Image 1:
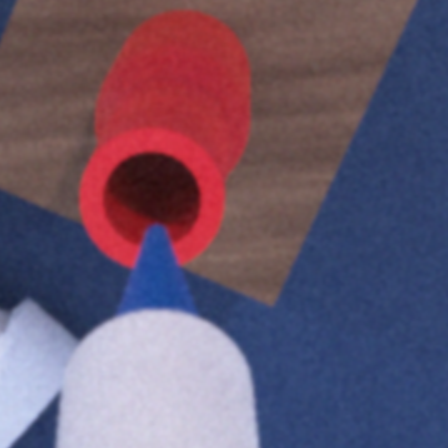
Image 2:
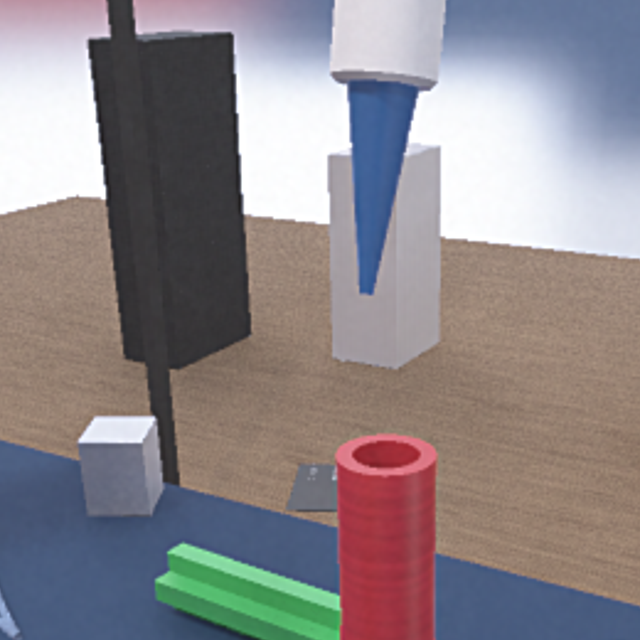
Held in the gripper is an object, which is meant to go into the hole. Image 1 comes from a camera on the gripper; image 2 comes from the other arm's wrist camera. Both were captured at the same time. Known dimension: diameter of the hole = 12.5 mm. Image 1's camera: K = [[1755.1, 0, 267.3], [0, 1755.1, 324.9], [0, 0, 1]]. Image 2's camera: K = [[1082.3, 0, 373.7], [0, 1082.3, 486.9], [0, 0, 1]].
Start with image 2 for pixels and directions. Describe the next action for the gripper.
Tilt the object's rear end 5° left and 11° to the near side, pivoting on its leading end. Move the object 3 mm right and 1 mm to the far side. Then guide it straight in.
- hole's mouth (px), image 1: (152, 200)
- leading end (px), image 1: (156, 234)
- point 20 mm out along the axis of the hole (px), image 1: (142, 236)
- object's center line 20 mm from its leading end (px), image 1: (157, 320)
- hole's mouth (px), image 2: (386, 454)
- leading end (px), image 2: (366, 294)
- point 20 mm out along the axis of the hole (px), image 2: (385, 348)
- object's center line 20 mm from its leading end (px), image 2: (376, 171)
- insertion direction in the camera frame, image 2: [0.01, 0.90, 0.44]
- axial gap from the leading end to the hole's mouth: 30 mm
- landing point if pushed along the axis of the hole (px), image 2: (368, 455)
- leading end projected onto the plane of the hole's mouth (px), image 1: (168, 180)
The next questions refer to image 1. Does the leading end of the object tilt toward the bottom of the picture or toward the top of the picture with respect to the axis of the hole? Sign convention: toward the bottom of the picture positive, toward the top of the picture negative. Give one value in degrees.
-12
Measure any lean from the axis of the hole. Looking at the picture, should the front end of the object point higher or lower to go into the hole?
lower
